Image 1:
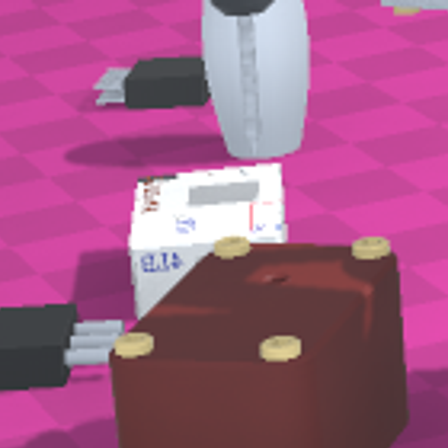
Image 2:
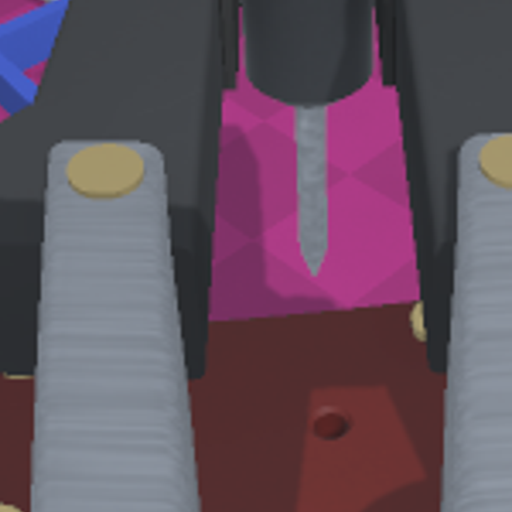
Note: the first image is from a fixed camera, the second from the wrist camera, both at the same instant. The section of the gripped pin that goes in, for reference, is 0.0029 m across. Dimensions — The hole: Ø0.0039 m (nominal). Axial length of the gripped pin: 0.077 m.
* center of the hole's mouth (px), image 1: [275, 278]
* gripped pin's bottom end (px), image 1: [254, 155]
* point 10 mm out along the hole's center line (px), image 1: [271, 226]
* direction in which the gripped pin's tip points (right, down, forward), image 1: [0.11, 0.91, 0.40]
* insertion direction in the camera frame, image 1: [0.13, 0.88, 0.45]
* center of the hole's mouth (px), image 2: [330, 422]
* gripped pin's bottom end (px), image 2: [314, 275]
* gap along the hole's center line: 23.4 mm
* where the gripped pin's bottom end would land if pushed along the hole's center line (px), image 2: [329, 410]
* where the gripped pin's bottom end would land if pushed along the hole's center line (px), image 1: [265, 278]
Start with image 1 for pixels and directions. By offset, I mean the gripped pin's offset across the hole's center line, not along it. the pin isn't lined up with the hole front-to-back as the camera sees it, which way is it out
back, away from the camera
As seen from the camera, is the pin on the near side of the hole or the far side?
far
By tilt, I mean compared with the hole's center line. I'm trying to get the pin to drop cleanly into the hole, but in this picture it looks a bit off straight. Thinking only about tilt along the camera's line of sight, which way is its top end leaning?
Away from the camera
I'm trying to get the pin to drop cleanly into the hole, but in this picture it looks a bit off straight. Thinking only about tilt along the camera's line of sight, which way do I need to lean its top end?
Toward the camera
